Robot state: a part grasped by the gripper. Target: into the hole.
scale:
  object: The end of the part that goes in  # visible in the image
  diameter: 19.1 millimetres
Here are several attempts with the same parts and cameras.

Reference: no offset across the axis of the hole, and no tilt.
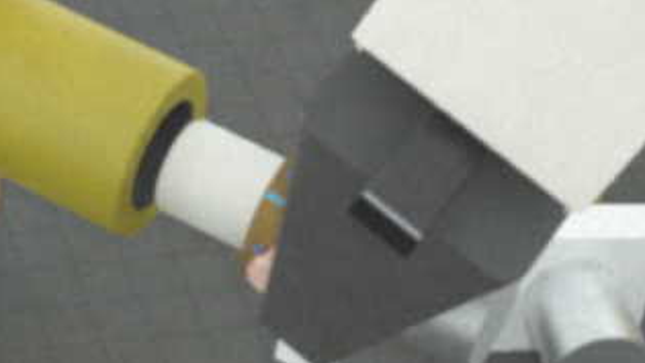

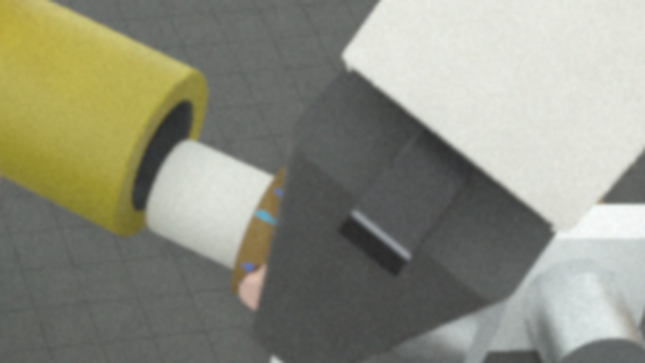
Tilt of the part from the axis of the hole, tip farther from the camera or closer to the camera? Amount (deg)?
0°

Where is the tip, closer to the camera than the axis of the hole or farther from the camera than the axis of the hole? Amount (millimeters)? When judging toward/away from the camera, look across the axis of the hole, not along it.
farther, 4 mm

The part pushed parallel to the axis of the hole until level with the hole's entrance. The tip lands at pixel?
(158, 178)

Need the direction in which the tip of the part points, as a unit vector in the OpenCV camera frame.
[-0.84, -0.35, 0.41]

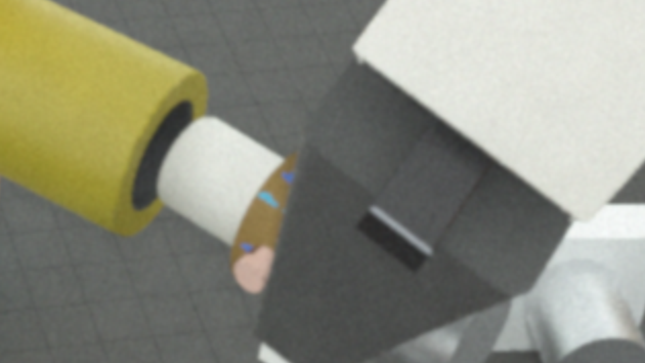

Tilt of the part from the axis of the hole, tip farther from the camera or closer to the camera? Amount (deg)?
farther, 6°

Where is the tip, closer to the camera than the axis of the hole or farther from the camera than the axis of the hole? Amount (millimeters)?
farther, 2 mm

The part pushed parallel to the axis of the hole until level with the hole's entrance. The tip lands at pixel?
(168, 149)

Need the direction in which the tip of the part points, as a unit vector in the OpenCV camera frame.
[-0.74, -0.43, 0.52]
